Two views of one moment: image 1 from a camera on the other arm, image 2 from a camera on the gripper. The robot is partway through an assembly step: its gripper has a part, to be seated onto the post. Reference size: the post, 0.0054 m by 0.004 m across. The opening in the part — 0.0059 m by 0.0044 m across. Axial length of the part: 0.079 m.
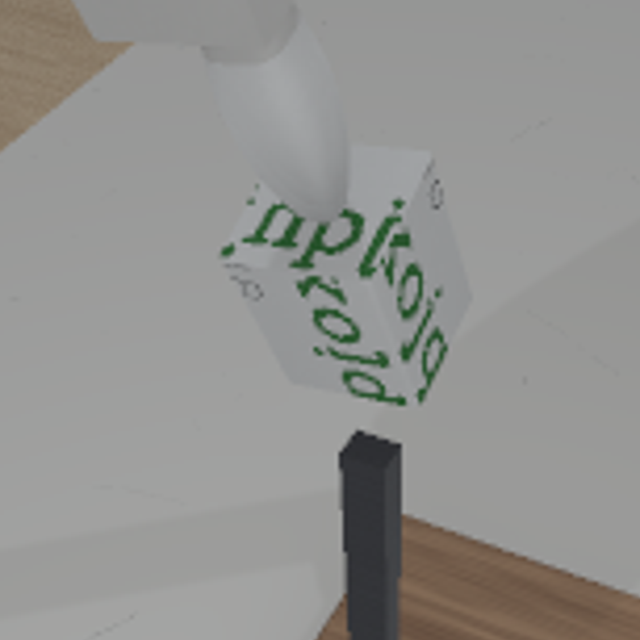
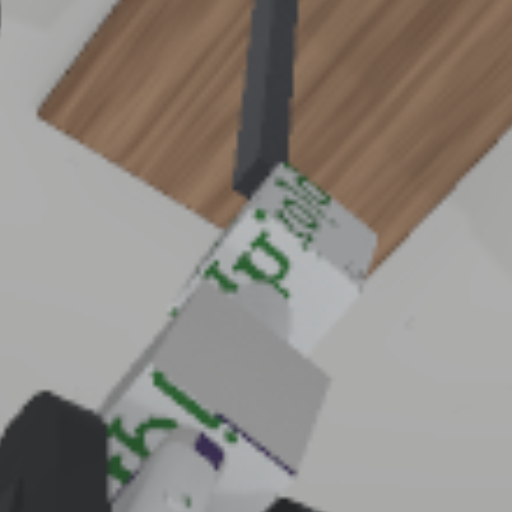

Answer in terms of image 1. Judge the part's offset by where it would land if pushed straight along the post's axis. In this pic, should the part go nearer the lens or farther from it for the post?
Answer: Nearer
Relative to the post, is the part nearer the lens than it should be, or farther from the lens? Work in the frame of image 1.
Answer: Farther
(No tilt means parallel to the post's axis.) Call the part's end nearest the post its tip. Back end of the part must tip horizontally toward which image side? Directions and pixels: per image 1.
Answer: Right
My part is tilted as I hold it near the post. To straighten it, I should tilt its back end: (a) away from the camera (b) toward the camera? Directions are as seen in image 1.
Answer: a
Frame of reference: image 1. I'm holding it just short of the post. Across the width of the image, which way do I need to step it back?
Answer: To the left.
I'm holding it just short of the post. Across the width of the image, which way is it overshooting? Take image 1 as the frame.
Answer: To the right.
